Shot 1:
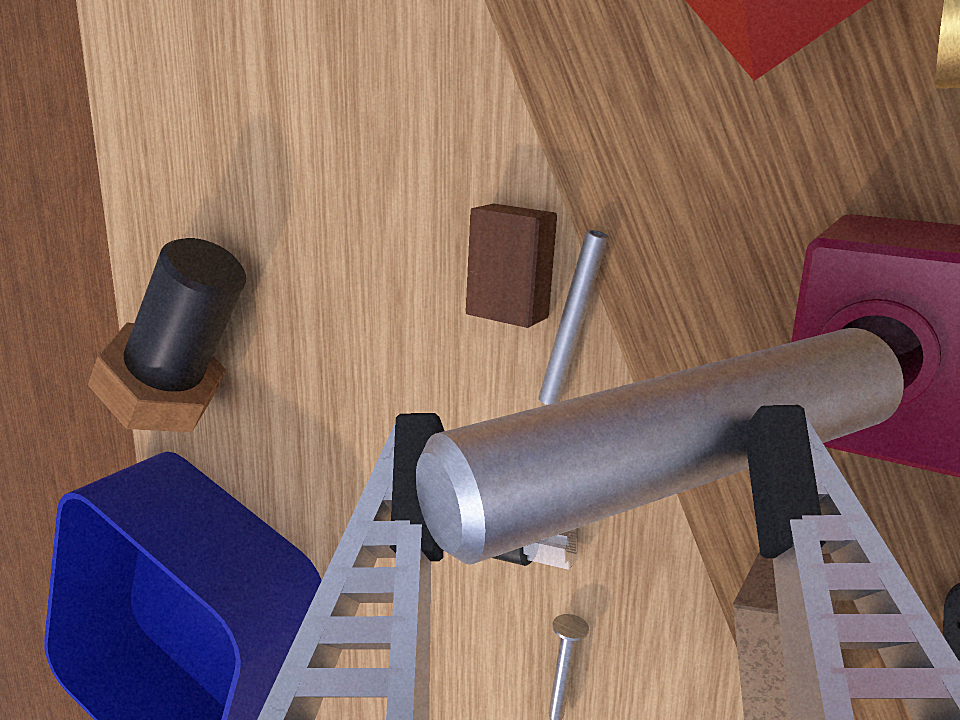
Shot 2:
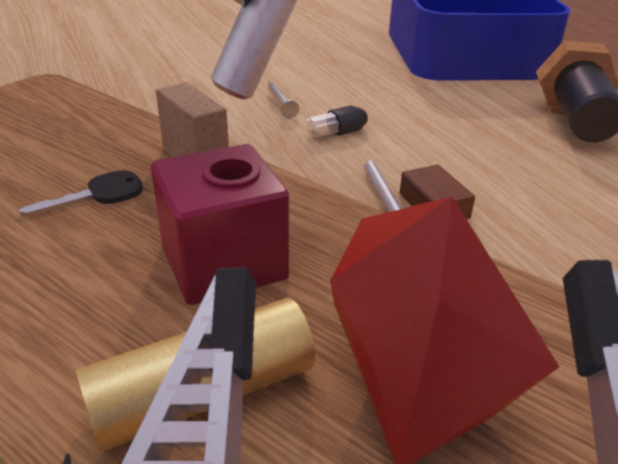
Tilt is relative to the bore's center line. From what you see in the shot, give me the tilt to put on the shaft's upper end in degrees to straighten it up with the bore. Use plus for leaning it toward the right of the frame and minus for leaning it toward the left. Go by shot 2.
-27°
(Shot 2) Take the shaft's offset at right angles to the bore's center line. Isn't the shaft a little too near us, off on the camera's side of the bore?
Yes
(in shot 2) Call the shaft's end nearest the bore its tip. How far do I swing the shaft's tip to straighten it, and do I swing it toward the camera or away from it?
13°, away from the camera
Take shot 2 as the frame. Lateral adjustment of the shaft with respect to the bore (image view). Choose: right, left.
Left
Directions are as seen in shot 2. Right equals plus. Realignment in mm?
-1 mm
